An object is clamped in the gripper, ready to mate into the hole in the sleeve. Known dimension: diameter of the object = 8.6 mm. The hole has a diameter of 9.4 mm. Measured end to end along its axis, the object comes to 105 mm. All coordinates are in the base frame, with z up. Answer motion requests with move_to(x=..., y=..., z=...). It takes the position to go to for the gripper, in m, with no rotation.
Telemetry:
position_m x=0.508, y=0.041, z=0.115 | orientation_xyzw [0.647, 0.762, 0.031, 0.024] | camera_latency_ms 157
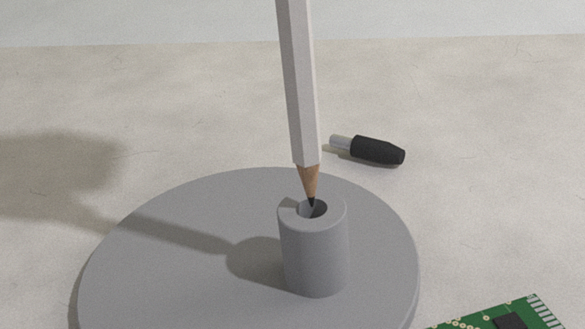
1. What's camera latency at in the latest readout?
157 ms
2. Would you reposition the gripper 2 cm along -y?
move_to(x=0.508, y=0.021, z=0.115)
